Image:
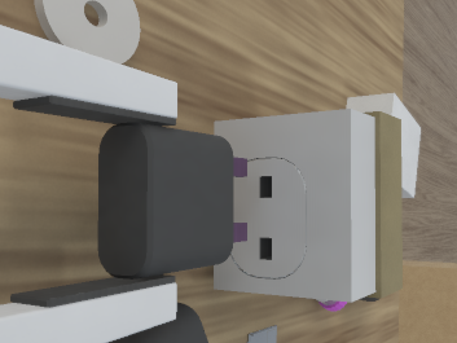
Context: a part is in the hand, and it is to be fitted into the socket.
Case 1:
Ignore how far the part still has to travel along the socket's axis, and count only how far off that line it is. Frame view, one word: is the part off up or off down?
up
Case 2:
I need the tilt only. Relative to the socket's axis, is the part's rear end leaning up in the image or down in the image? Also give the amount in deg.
0°
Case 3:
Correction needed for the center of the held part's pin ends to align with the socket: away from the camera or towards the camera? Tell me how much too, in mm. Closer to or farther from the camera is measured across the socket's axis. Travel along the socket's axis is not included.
3 mm towards
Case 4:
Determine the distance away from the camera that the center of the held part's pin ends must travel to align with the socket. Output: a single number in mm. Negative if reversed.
-3
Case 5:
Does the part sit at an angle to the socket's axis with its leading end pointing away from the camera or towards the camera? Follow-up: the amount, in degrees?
0°
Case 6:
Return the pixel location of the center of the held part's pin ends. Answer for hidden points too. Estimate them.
[243, 199]
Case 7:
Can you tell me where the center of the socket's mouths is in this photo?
[265, 217]
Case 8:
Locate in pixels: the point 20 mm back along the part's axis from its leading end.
[201, 199]
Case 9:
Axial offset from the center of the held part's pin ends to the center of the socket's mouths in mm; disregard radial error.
8 mm
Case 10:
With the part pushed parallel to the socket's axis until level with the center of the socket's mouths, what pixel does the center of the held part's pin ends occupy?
[258, 199]
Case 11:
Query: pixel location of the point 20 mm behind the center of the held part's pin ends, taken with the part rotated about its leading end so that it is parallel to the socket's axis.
[201, 199]
